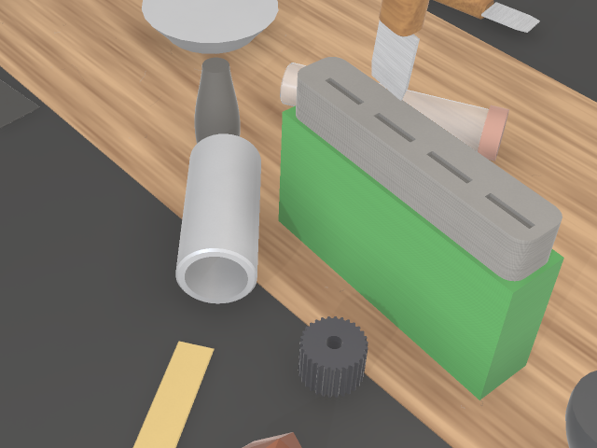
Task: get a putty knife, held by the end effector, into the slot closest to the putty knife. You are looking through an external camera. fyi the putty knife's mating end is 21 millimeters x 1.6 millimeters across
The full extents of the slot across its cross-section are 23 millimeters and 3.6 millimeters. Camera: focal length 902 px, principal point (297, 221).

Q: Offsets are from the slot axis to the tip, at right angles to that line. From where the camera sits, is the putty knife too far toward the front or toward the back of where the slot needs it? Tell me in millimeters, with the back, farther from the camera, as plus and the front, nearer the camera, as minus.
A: +9.6 mm

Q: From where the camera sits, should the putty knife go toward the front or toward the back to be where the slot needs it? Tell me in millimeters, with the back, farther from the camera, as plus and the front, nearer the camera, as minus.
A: -9.6 mm

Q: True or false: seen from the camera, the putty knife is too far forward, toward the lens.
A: False

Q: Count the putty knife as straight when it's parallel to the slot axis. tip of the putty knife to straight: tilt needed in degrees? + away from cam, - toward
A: -9°

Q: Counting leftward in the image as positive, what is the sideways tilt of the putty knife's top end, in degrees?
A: -3°

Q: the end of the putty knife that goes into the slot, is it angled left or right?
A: left

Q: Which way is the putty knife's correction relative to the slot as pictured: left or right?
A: Right
